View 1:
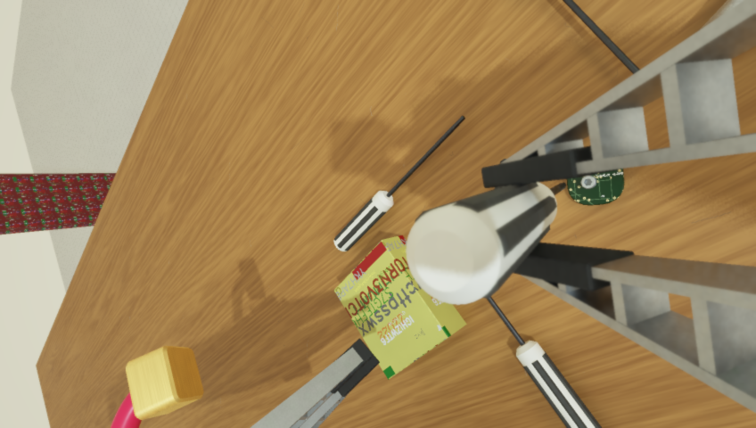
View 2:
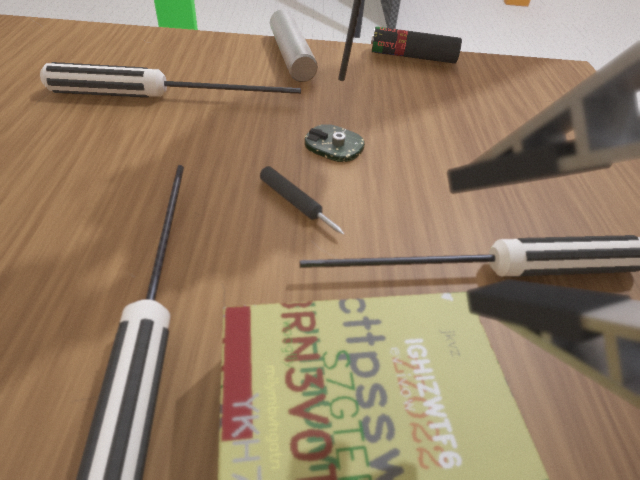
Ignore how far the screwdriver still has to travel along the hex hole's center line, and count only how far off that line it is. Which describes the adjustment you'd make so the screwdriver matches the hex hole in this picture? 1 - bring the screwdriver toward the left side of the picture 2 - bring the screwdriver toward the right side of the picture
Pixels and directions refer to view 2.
2
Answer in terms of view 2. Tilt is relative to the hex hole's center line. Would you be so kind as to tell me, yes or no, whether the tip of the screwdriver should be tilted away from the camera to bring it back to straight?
Yes
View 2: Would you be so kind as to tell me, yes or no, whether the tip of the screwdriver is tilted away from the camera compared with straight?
No
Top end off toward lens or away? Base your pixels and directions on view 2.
away
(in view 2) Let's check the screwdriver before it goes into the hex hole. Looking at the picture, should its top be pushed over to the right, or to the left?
Left
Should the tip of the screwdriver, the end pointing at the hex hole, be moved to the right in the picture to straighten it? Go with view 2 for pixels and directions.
Yes
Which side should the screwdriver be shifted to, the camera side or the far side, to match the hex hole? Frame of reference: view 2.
The far side, 5 mm.
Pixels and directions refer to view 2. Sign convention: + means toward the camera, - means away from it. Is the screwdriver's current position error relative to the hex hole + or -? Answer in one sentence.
The error is +.
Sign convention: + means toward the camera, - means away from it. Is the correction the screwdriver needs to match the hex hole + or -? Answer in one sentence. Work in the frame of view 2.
The correction is -.
